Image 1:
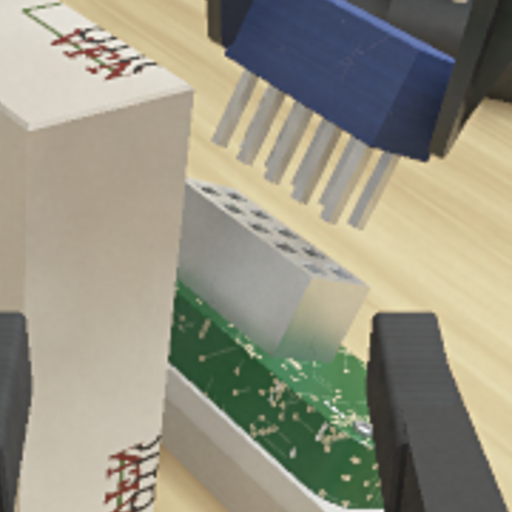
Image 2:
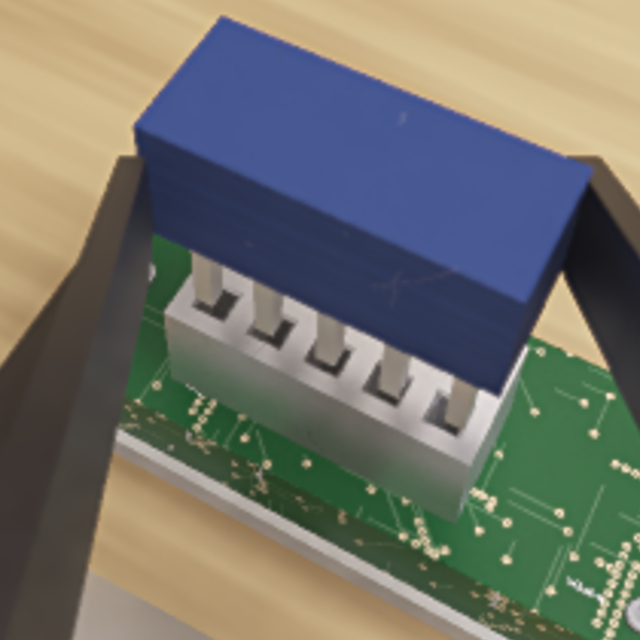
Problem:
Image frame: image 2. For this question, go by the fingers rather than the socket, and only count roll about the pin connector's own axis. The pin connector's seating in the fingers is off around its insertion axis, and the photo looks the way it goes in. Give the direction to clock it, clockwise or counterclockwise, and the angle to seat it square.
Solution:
counterclockwise, 29°
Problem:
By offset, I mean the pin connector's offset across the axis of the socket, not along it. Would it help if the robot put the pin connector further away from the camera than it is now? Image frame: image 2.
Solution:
Yes
